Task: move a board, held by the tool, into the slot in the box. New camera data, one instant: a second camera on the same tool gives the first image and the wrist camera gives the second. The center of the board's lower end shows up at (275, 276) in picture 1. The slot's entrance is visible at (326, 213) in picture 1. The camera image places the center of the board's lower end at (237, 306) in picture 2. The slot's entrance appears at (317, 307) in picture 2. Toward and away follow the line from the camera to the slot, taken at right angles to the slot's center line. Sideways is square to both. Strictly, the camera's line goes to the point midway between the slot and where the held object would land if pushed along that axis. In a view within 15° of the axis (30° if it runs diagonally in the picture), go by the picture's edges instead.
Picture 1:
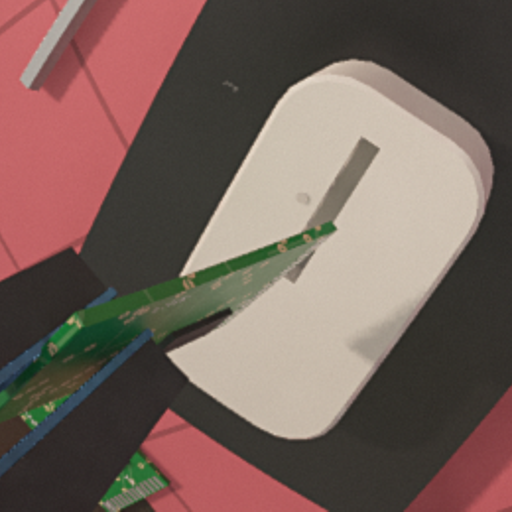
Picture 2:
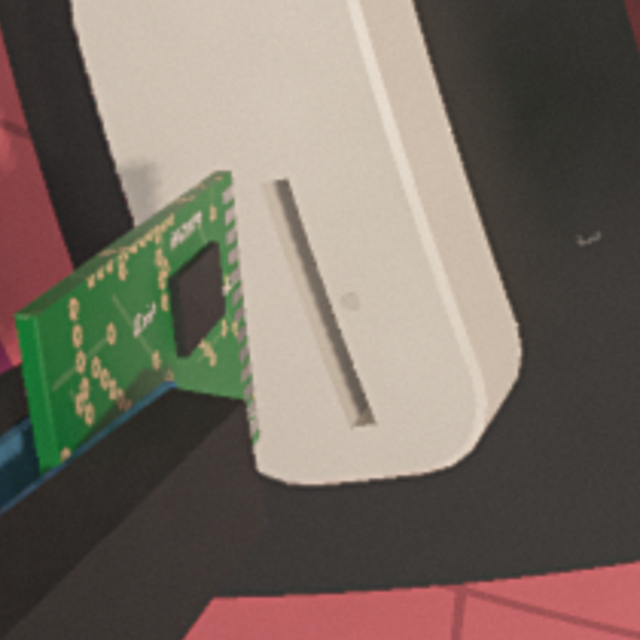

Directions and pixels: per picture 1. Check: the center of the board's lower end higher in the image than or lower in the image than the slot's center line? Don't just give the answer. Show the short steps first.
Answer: Tip at (275, 276), slot at (326, 213)
Gap along the axis ≈ 15.6 mm
Pushed straight in, it lands at (308, 238)
Its miss has a component of 27.0 px down in the image
Scale that way ≈ 5.65 px/mm
Offset = 27.0 / 5.65 = 4.8 mm
Final answer: Lower
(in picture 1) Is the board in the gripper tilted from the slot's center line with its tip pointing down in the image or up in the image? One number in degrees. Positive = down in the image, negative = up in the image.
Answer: +7
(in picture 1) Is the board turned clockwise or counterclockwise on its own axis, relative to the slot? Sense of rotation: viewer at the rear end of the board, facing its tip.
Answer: Clockwise
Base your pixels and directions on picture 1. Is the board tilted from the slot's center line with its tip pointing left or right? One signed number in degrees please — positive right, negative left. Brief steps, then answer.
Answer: Tip at (275, 276)
30 mm back along its center line: (138, 333)
If it were straight, that would be at (188, 375)
The difference has a component of 49.5 px left
At about 7.67 px/mm, that's 49.5 / 7.67 = 6.5 mm
Its rear end leans asin(6.5 / 30) = 13° that way, so its tip points right
Final answer: +13
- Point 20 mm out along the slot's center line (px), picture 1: (284, 260)
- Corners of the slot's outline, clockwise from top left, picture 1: (361, 135), (380, 148), (294, 284), (276, 272)
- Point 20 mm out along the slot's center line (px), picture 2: (235, 377)
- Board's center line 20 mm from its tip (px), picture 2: (180, 374)
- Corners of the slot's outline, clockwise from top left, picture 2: (260, 183), (287, 178), (377, 424), (349, 427)
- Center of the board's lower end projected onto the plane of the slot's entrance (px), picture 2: (302, 258)
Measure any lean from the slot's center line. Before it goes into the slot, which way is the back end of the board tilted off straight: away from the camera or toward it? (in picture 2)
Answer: The back end is tilted 13° toward the camera.
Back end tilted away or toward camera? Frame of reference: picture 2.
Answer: toward
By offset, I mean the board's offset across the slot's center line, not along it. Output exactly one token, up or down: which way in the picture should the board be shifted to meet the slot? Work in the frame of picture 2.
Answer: down
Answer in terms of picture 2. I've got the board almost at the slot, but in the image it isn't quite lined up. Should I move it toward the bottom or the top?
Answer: bottom
